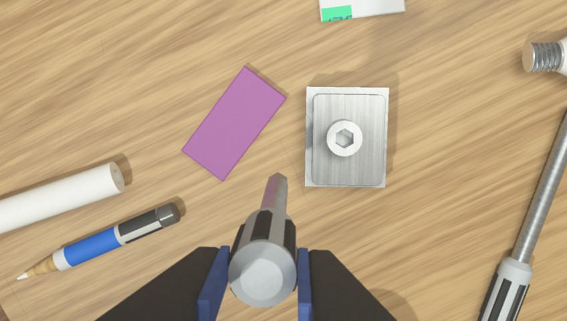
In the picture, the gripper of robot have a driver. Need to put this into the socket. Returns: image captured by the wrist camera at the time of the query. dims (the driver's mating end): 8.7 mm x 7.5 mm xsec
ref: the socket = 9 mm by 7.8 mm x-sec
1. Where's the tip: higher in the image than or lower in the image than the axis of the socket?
lower
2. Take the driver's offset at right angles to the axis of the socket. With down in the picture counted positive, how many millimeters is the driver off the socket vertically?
17 mm
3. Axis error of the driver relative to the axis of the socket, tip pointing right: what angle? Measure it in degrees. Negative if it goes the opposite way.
0
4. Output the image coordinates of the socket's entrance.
(344, 138)
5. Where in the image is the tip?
(277, 182)
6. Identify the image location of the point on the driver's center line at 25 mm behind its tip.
(275, 194)
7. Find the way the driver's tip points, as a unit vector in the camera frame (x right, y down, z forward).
[0.02, -0.14, 0.99]
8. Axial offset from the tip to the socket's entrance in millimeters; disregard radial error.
Unclear when looking along the axis: probably 0 to 22 mm. A side view would settle it.
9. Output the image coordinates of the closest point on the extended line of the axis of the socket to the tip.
(347, 142)
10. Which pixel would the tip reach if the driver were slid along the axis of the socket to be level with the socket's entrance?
(278, 176)
